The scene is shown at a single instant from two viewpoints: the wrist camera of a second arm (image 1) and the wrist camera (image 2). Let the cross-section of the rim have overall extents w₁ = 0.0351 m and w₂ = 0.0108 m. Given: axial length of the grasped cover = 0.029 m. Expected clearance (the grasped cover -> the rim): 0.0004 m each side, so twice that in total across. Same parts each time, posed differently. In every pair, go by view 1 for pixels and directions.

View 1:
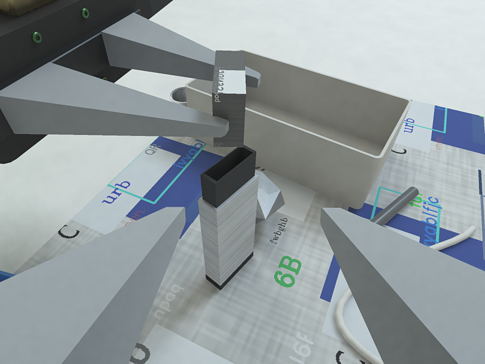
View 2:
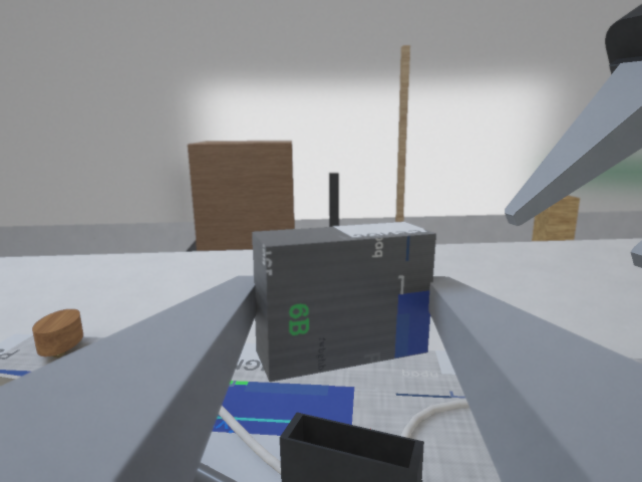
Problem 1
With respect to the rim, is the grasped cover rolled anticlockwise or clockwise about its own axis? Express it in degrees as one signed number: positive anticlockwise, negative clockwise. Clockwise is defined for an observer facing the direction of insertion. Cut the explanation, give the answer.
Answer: 40.3
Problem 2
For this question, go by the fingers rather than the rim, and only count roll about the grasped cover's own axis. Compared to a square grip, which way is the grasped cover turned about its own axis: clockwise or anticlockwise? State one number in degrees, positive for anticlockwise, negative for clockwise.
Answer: 21.5
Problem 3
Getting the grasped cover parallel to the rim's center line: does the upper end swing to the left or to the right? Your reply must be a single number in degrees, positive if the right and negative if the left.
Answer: -0.8
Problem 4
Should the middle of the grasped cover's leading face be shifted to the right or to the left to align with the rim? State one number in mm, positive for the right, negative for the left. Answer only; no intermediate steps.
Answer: 0.0
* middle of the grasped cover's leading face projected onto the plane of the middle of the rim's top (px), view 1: x=229, y=159
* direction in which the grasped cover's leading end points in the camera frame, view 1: [-0.04, 0.69, 0.72]

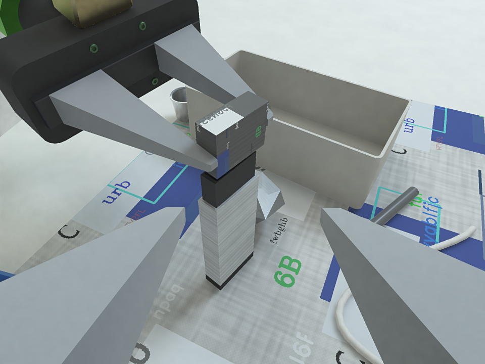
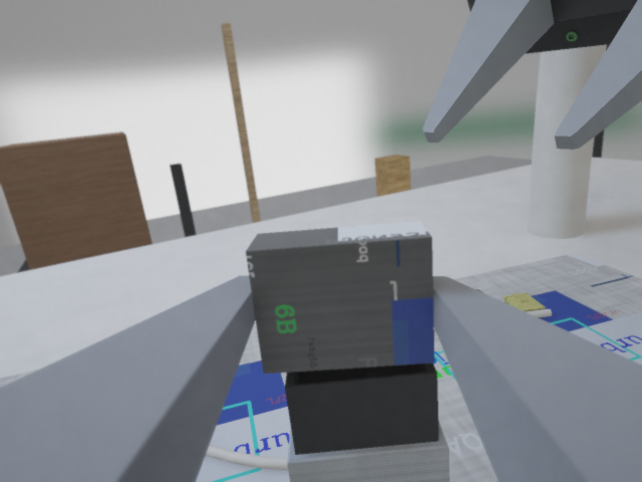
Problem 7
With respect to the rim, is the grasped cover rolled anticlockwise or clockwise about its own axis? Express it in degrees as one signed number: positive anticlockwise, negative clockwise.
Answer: -2.1
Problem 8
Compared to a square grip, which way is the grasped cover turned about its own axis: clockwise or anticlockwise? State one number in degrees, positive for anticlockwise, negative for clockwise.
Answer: 0.0
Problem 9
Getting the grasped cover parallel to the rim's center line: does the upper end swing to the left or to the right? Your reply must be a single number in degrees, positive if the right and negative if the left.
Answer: -0.9
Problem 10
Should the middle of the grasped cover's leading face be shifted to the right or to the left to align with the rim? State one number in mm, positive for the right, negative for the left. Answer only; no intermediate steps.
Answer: -1.7
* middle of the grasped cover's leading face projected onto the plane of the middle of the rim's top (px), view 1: x=232, y=160
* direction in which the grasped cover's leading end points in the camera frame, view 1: [-0.04, 0.68, 0.73]

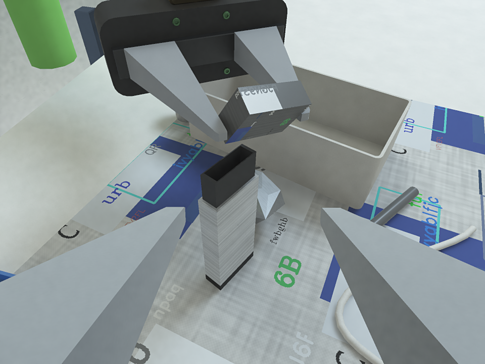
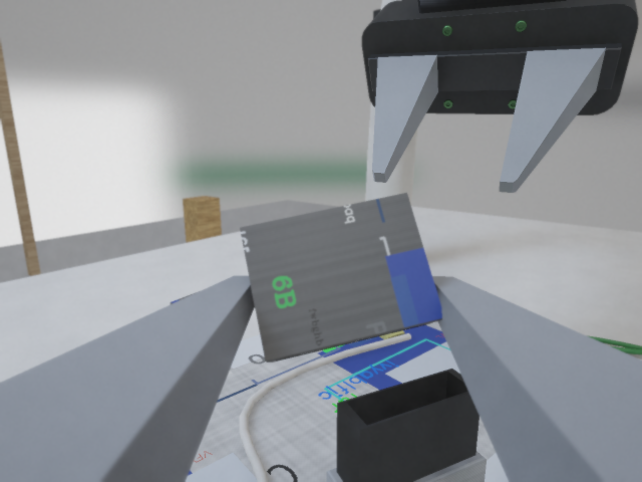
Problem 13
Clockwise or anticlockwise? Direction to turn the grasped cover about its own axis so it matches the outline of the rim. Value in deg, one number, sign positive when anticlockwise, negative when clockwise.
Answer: 20.4
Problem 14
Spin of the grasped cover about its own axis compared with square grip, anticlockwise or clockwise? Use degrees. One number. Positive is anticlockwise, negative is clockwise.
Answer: 3.4
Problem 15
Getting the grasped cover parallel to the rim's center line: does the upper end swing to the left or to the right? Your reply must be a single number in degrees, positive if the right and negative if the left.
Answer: -23.9
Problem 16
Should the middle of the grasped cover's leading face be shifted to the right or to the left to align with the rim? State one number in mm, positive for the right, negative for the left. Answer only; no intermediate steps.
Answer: -10.9
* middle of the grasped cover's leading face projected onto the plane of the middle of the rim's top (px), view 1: x=248, y=150
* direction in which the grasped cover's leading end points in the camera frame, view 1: [-0.42, 0.36, 0.83]

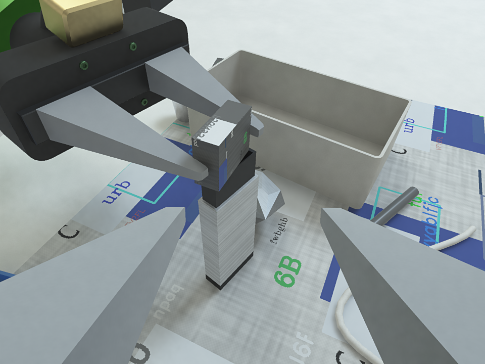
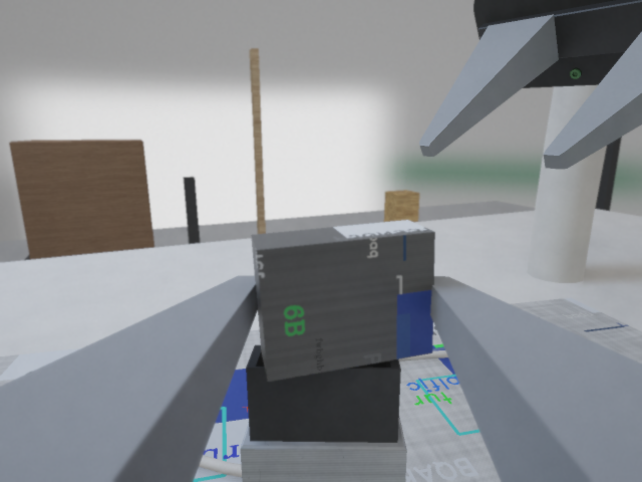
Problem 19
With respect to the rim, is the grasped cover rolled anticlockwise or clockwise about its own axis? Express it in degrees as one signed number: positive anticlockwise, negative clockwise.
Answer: 15.4
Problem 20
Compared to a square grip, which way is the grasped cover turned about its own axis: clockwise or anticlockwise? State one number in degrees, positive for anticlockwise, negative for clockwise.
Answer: 15.4
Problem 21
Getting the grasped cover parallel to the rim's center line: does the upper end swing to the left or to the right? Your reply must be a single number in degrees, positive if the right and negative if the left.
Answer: -1.4
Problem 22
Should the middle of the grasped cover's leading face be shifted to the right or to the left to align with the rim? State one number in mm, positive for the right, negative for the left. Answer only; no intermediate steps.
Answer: 3.4
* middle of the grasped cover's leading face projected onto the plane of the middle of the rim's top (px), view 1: x=223, y=167
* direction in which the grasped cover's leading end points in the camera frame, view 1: [-0.05, 0.73, 0.69]

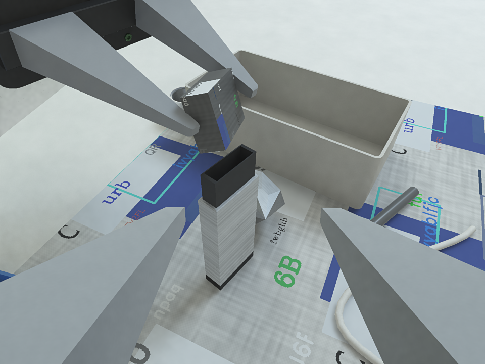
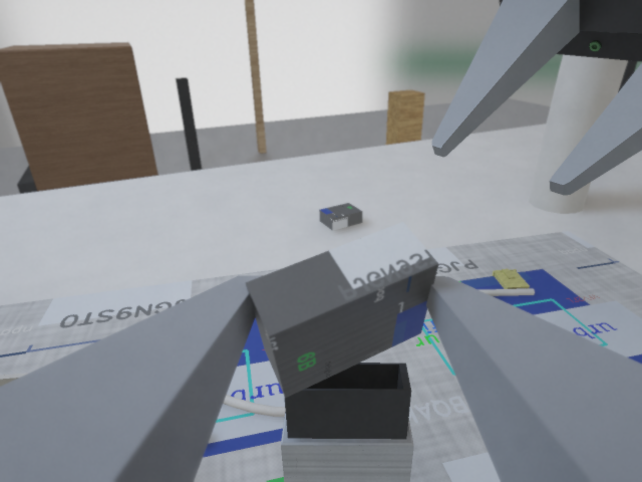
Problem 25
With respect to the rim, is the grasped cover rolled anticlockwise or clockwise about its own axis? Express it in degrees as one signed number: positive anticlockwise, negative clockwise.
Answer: 26.4
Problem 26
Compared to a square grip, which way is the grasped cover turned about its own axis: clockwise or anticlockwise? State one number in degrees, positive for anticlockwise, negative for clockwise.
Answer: 26.7
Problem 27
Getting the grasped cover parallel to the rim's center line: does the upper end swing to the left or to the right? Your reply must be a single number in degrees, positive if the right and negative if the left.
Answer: 14.9
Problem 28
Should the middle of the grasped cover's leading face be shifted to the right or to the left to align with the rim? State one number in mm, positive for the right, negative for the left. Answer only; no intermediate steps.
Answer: 2.7
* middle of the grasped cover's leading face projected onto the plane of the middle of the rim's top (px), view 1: x=224, y=158
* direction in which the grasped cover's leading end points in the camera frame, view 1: [0.25, 0.83, 0.50]
